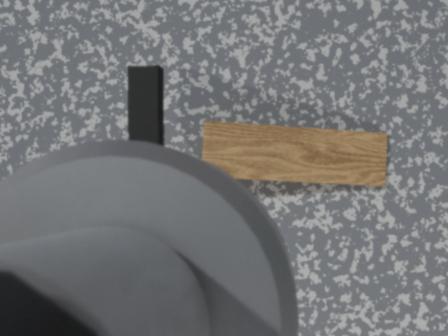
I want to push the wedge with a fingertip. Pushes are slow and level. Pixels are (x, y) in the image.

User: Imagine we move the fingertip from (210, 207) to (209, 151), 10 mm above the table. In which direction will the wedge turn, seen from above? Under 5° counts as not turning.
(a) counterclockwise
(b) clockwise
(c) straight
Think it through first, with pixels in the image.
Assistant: In the image, it goes mostly up.
The center of mass is at (273, 153).
The push's line passes left of the center of mass.
Pushing up, left of the center of mass, turns it clockwise.
Answer: b
